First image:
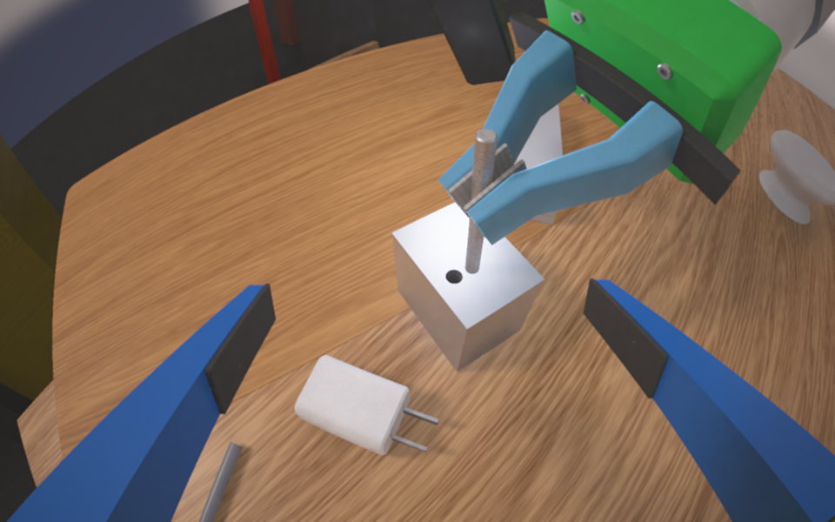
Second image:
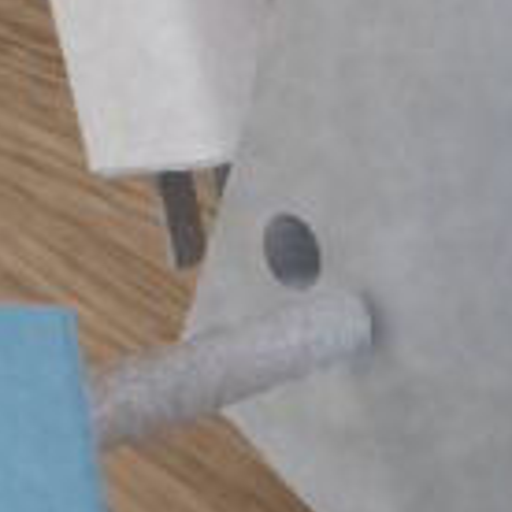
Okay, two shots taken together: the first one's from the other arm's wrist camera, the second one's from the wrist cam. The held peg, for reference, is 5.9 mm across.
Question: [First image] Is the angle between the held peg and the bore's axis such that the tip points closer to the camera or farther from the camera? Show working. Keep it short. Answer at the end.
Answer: If it were straight, the held peg would be seen about 35° from end-on
It's seen about 32° from end-on
Its back end leans 35 - 32 = 3° closer to the camera, so its tip points farther from the camera
Answer: Farther

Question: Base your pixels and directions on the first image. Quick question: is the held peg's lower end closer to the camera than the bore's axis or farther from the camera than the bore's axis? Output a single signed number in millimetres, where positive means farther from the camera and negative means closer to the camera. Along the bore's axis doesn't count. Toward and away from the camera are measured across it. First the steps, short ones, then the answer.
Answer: The first image: tip at (471, 268), bore at (454, 276)
The second image: tip at (350, 320), bore at (291, 253)
Let g be the gap along the axis, d the offset away from the first image's camera, and s the offset to the right in the first image
s ≈ 6.4 mm
In the first image it looks 4.0 mm out along the axis: 0.56 g + 0.83 d - 0.03 s = 4.0
In the second image it looks -2.8 mm out along the axis: 0.74 g - 0.67 d + 0.05 s = -2.8
Solving: g = 0.2 mm, d = 4.9 mm
Answer: +4.9

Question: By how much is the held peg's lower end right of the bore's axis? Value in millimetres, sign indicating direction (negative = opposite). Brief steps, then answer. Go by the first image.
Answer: Tip at (471, 268), bore at (454, 276)
Gap along the axis ≈ 0.3 mm
Pushed straight in, it lands at (471, 268)
Its miss has a component of 16.3 px right
Scale that way ≈ 2.55 px/mm
Offset = 16.3 / 2.55 = 6.4 mm
Answer: +6.4

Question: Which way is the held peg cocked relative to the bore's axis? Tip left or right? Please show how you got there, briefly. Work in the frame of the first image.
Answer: Tip at (471, 268)
50 mm back along its center line: (482, 177)
If it were straight, that would be at (488, 171)
The difference has a component of 5.1 px left
At about 3.4 px/mm, that's 5.1 / 3.4 = 1.5 mm
Its back end leans asin(1.5 / 50) = 2° that way, so its tip points right
Answer: Right
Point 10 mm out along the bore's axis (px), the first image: (455, 261)
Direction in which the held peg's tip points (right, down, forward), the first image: [0.06, 0.54, 0.84]
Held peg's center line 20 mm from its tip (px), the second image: (154, 390)
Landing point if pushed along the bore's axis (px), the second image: (352, 319)

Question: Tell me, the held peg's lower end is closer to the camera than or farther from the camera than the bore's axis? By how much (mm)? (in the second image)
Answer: Closer, 4.1 mm

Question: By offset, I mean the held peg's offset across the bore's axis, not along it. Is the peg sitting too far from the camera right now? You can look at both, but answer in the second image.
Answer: No
